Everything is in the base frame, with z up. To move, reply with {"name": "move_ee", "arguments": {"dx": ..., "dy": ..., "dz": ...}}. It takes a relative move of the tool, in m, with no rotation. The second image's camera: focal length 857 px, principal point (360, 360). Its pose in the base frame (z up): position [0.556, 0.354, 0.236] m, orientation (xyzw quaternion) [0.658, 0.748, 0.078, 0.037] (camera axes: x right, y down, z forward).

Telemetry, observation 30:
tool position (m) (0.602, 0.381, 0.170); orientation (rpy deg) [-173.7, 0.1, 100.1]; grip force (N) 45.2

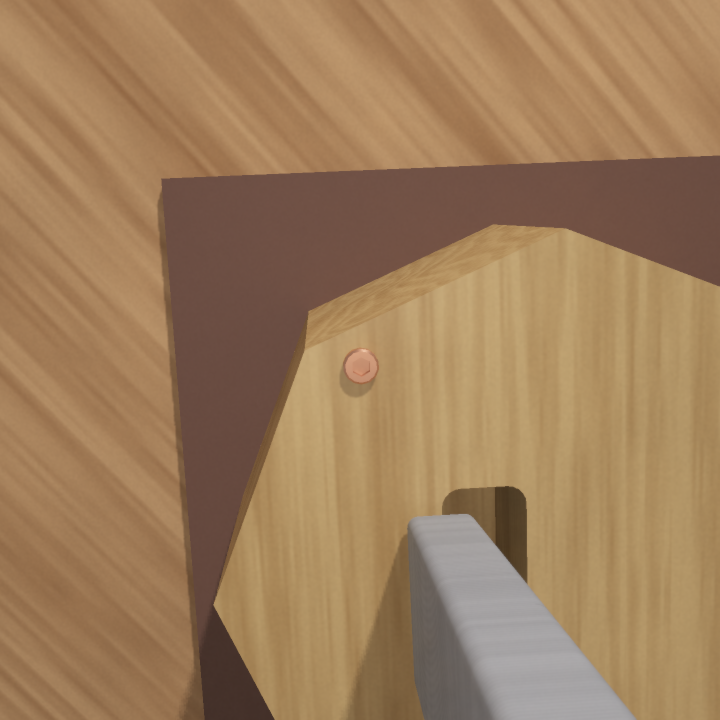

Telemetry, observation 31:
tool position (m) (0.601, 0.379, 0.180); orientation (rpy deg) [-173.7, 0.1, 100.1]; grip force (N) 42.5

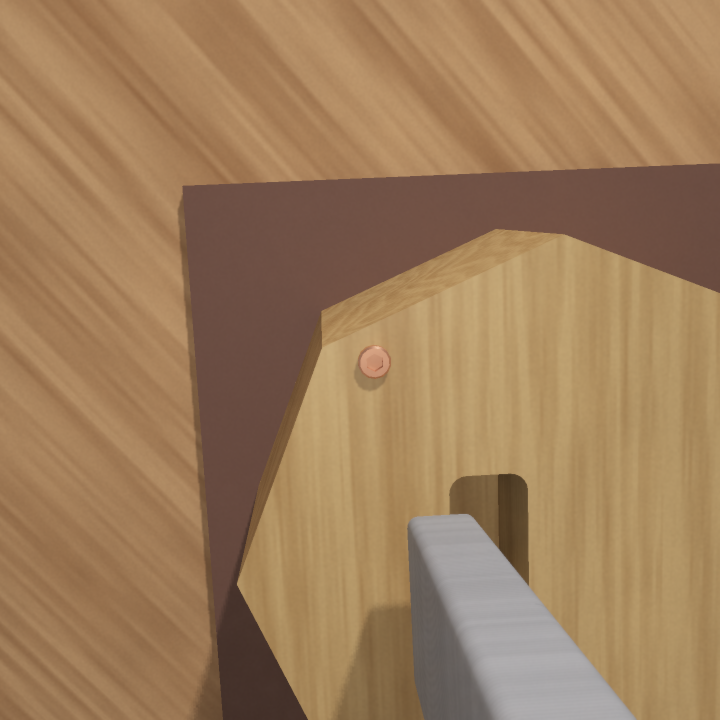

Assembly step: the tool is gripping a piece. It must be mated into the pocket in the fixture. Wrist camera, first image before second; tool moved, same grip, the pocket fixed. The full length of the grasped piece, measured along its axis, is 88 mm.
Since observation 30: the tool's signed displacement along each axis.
(-0.001, -0.002, 0.010)
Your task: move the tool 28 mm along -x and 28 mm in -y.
{"name": "move_ee", "arguments": {"dx": -0.028, "dy": -0.028, "dz": 0.000}}
